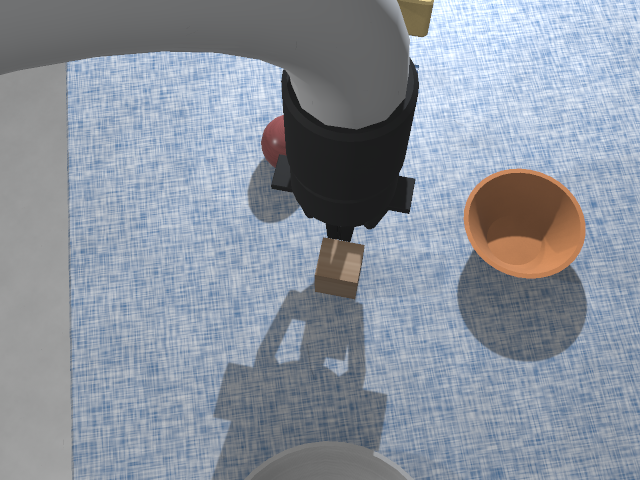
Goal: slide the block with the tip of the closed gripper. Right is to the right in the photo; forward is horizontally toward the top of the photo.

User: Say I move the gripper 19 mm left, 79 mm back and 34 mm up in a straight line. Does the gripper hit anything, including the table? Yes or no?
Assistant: Yes
